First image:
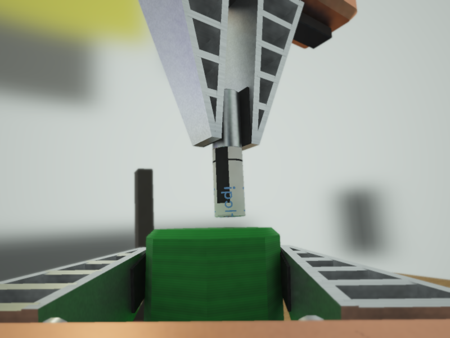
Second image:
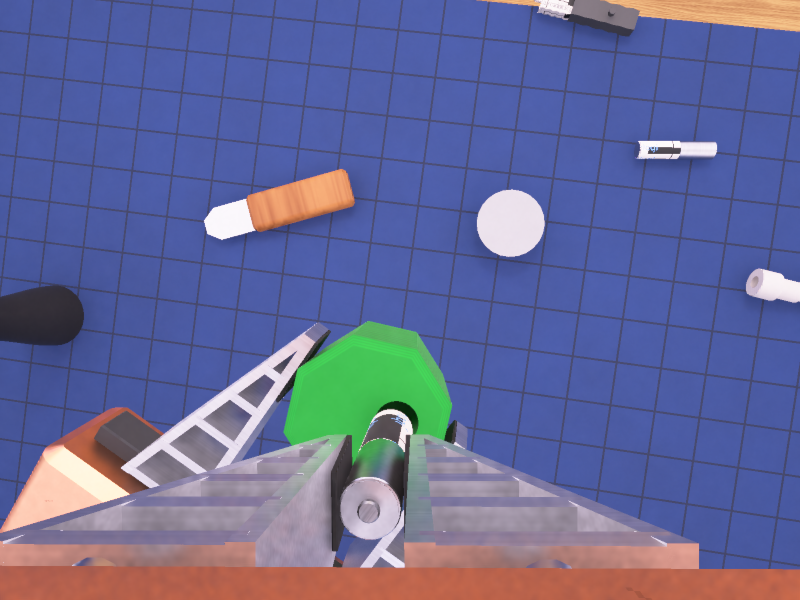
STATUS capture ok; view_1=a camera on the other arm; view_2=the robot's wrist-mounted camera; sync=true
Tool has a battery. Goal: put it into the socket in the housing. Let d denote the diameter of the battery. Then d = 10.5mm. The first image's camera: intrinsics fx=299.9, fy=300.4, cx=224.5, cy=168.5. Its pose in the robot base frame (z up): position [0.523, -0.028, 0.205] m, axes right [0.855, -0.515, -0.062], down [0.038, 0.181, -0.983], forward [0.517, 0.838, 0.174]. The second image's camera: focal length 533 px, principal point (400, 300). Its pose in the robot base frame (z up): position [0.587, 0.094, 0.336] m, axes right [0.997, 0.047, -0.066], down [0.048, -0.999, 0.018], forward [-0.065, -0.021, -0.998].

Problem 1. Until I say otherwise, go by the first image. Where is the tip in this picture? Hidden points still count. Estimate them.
(230, 217)
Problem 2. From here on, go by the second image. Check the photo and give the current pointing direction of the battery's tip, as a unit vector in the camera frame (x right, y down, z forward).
[0.06, -0.05, 1.00]
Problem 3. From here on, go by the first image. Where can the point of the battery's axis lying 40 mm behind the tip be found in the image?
(225, 104)
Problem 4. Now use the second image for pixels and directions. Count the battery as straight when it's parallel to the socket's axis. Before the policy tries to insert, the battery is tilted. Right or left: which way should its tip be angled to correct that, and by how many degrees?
Left, 2 degrees
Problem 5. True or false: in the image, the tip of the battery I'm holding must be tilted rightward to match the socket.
False
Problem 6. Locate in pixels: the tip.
(391, 430)
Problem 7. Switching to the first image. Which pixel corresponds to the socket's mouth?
(231, 227)
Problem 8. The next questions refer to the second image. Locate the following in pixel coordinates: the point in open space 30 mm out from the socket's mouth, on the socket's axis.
(391, 464)
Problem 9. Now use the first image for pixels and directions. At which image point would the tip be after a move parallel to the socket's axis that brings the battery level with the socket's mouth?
(230, 227)
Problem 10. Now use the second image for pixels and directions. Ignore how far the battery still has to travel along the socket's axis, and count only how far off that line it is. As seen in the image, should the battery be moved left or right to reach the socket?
Right
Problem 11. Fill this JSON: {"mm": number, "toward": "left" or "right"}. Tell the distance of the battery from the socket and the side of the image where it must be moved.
{"mm": 1.1, "toward": "right"}
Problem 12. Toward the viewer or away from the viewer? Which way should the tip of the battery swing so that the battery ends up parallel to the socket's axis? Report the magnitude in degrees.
Away, 1 deg
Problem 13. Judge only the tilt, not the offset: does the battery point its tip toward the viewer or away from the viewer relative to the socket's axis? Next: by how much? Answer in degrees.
Toward, 1 deg
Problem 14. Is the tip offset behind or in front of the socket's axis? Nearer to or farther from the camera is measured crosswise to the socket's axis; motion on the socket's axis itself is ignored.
Behind
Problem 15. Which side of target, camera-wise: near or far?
Far.
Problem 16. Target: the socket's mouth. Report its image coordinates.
(396, 423)
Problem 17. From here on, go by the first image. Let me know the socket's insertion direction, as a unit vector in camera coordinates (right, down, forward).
[0.02, 0.98, -0.18]
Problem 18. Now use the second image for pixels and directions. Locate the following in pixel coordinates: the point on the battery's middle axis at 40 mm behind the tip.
(372, 499)
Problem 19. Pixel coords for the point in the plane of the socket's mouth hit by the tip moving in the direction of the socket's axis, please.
(391, 426)
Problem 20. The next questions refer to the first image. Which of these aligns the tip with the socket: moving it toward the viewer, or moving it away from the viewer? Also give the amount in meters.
Away, 0.0013 m
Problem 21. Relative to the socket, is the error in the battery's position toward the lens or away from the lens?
Toward the lens
